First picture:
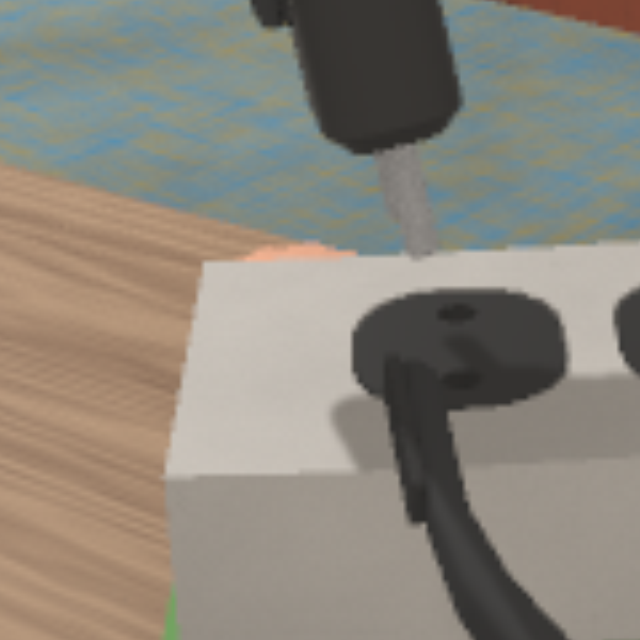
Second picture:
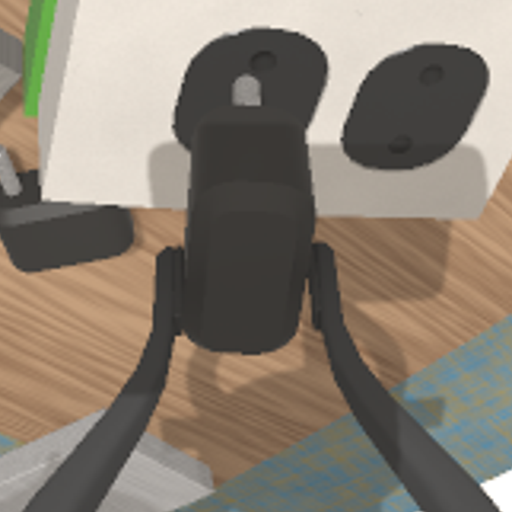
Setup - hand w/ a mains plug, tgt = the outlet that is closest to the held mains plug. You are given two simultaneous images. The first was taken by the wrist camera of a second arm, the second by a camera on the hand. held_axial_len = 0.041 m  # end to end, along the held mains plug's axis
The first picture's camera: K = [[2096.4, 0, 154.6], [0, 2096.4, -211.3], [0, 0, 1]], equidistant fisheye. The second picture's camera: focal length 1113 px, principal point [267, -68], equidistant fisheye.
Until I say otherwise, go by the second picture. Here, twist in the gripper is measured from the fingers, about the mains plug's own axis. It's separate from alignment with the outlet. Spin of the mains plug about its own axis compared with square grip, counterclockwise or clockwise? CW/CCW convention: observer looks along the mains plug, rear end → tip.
Clockwise
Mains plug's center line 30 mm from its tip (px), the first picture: [362, 16]
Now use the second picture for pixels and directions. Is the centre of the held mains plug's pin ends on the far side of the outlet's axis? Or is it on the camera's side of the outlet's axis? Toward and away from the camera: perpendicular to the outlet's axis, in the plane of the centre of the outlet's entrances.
Camera's side
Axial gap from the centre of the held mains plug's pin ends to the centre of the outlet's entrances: 14.1 mm
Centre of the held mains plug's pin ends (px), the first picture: [414, 235]
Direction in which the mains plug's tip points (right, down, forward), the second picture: [-0.04, -0.41, 0.91]
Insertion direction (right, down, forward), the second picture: [-0.18, -0.56, 0.81]
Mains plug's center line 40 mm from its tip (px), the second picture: [247, 281]
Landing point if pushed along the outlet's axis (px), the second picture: [229, 77]
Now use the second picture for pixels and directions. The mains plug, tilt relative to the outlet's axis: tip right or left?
Right
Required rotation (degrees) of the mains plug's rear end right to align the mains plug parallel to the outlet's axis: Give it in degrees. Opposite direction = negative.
+6
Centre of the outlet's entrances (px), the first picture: [459, 345]
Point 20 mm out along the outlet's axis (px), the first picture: [455, 206]
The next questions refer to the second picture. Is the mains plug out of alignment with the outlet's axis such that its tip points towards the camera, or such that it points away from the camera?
Away
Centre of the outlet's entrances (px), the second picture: [250, 99]
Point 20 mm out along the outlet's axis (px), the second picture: [269, 175]
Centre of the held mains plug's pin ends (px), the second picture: [241, 130]
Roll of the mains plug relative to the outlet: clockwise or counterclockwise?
Counterclockwise
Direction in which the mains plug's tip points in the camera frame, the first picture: [0.24, 0.97, 0.04]
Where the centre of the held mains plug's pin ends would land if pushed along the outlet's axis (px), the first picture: [417, 330]
